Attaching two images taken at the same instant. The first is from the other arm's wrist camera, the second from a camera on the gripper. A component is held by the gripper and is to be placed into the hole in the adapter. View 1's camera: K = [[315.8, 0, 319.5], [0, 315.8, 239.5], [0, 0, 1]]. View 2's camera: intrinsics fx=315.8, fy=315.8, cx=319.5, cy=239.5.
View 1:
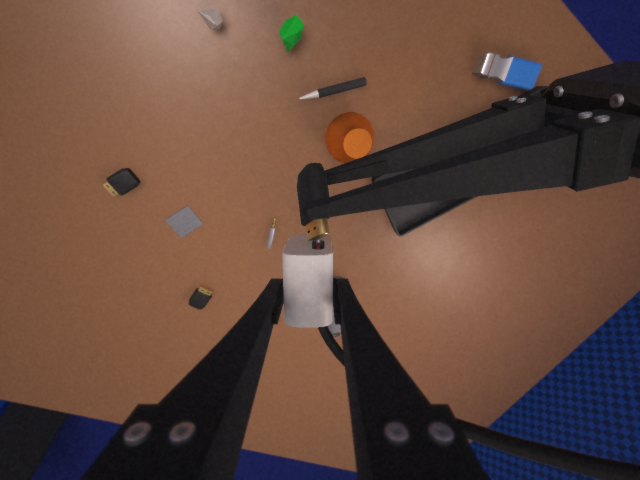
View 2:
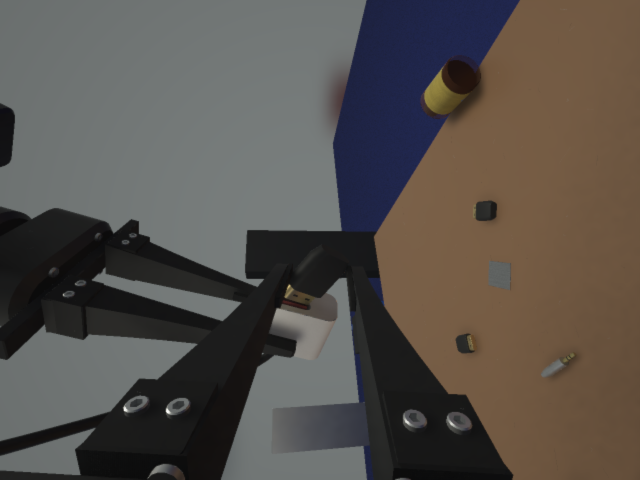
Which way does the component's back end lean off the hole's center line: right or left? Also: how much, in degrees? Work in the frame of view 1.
left, 7°

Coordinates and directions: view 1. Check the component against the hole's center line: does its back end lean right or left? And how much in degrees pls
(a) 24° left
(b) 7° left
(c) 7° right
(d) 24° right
b

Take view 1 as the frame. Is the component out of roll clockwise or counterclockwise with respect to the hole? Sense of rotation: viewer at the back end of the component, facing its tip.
counterclockwise

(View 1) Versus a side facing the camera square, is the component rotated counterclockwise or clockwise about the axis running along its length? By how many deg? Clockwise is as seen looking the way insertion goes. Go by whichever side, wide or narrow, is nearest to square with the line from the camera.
counterclockwise, 22°

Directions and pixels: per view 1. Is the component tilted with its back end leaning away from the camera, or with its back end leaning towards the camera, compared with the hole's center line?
away

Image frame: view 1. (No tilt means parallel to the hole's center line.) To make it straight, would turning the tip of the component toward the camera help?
No

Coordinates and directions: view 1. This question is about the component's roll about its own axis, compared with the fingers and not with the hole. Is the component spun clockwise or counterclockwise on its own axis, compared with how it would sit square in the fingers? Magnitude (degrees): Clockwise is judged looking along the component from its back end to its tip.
counterclockwise, 28°
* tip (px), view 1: [318, 237]
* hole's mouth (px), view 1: [318, 244]
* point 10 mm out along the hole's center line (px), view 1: [318, 224]
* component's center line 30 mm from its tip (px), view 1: [310, 178]
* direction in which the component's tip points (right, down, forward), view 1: [0.13, 0.98, -0.13]
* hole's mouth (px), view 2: [294, 303]
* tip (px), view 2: [295, 298]
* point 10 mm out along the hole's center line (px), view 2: [299, 289]
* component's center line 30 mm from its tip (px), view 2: [330, 259]
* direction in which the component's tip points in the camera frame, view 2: [-0.62, 0.72, 0.30]
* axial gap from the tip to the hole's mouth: 3.6 mm
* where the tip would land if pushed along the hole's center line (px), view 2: [293, 303]
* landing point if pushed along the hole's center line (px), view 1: [318, 244]
